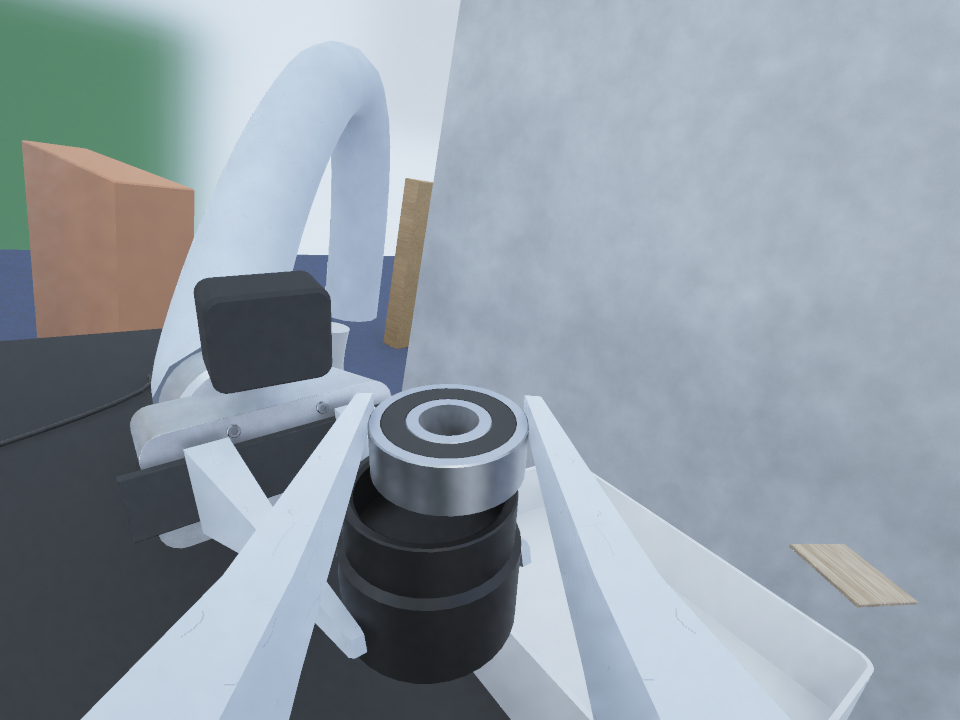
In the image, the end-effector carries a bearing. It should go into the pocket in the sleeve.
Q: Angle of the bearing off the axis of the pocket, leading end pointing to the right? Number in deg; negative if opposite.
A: 0
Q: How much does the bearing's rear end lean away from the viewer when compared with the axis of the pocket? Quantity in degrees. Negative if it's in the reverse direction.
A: 0
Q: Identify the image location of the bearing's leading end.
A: (448, 464)
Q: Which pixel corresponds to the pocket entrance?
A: (430, 486)
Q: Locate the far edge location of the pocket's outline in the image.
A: (432, 444)
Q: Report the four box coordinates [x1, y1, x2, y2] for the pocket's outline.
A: [352, 444, 506, 540]
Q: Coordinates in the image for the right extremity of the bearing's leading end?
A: (524, 464)
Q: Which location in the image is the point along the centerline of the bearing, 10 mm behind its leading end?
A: (448, 422)
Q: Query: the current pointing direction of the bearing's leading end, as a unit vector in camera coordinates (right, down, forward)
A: [-0.03, 0.91, 0.41]
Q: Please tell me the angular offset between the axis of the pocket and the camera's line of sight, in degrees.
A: 53
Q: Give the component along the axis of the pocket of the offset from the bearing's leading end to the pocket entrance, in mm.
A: 5.6
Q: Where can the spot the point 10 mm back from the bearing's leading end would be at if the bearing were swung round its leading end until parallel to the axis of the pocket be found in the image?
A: (449, 422)
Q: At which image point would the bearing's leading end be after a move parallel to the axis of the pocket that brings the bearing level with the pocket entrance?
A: (447, 486)
